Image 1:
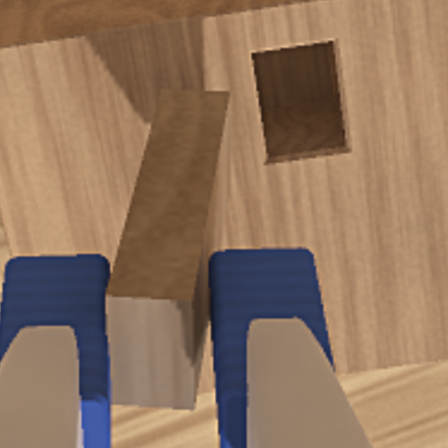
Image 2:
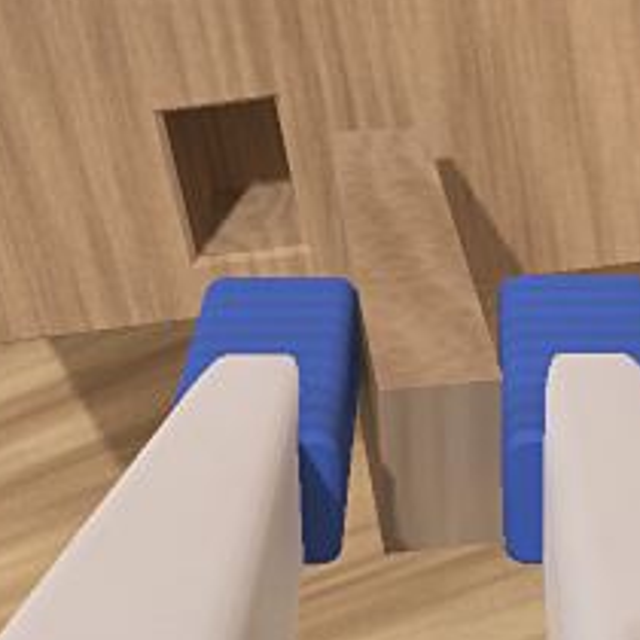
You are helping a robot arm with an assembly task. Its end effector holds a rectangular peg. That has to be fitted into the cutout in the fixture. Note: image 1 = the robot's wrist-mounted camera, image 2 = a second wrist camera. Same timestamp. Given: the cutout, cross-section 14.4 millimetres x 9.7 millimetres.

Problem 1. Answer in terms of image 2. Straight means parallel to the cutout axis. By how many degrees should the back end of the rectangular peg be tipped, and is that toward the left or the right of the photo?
8°, toward the left.

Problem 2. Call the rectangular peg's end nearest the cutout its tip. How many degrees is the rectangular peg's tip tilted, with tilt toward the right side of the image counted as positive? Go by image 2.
-8°

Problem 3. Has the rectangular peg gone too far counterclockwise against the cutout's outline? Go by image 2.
No

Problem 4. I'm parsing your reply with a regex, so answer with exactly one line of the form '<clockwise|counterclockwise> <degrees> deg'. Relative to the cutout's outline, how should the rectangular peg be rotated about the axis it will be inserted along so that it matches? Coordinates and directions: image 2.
counterclockwise 8 deg

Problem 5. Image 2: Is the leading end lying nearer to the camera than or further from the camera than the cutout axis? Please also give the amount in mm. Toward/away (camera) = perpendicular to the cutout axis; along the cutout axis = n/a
nearer, 3.5 mm

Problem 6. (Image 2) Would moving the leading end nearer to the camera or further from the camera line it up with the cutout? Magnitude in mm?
further, 3.5 mm

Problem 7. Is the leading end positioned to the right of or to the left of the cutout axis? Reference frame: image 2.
right

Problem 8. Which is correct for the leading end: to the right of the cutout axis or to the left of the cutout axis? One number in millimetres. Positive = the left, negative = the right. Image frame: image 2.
-12.0

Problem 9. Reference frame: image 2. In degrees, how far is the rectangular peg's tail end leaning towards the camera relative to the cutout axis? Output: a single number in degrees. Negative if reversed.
3

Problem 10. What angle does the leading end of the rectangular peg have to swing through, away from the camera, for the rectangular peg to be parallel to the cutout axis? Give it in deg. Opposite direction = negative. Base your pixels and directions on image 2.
-3

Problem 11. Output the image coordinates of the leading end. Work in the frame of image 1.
(196, 137)

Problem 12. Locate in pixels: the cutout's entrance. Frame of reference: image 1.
(300, 102)

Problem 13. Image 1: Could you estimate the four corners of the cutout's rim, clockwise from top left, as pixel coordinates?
(251, 55), (333, 42), (347, 148), (267, 160)

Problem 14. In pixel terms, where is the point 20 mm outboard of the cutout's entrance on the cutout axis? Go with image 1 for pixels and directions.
(318, 192)

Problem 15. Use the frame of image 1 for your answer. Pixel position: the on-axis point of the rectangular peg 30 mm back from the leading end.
(162, 298)

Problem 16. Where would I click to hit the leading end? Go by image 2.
(377, 198)

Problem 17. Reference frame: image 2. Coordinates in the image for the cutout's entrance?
(234, 182)

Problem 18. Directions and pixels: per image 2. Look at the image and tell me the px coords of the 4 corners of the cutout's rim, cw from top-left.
(161, 115), (274, 100), (305, 247), (196, 261)

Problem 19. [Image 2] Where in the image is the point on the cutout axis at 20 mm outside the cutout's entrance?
(206, 307)

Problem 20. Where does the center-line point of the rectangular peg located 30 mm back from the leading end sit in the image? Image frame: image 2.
(425, 397)

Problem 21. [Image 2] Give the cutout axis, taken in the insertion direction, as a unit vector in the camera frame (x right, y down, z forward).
[0.00, -0.45, 0.90]

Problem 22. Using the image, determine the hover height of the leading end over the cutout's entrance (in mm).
5.4 mm

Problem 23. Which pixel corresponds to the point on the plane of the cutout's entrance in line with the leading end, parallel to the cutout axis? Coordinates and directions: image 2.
(379, 167)

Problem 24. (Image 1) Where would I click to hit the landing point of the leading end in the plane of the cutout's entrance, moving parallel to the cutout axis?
(195, 115)
